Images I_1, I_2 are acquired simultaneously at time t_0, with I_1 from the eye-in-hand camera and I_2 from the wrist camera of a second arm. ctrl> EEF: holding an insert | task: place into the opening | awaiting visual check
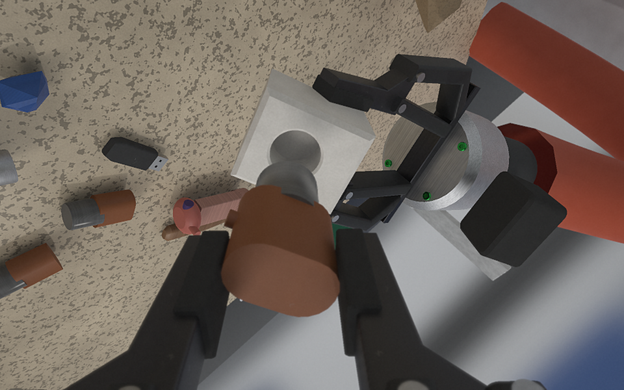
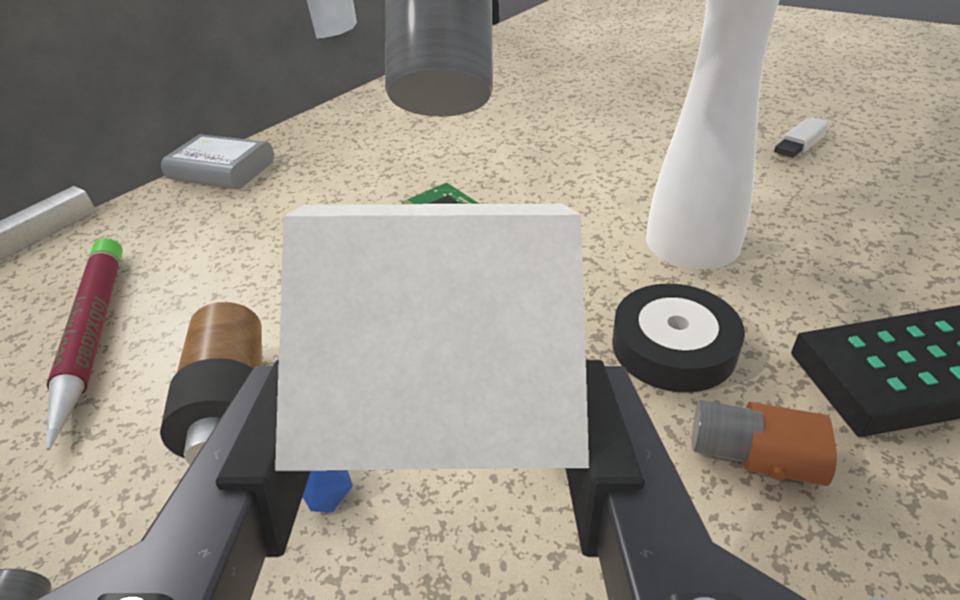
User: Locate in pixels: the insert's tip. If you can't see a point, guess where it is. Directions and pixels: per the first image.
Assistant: (286, 187)
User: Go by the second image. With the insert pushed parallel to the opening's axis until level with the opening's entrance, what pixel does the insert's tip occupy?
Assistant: (439, 244)
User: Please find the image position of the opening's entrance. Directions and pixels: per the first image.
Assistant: (295, 155)
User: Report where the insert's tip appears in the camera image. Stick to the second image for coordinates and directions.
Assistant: (439, 95)
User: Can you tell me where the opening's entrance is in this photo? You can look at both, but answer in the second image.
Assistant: (439, 241)
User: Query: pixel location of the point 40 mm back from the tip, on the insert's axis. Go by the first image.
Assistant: (281, 279)
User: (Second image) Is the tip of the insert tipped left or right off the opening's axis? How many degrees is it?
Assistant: 0 deg
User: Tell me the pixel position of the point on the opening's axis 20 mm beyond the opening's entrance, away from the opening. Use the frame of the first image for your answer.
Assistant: (294, 181)
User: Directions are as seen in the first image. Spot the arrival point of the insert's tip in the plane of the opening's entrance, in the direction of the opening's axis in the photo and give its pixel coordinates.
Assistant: (288, 153)
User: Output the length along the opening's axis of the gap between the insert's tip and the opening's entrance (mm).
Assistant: 25.8 mm
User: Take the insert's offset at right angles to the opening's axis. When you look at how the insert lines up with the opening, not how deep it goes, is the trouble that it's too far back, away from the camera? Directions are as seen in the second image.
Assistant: Yes
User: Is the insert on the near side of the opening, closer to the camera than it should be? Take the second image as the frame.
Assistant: No
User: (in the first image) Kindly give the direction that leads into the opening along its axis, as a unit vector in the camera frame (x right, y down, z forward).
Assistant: [-0.02, -0.49, 0.87]
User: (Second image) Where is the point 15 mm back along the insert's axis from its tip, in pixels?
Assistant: (439, 12)
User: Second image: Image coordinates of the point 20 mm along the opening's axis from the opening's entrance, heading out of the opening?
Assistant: (439, 121)
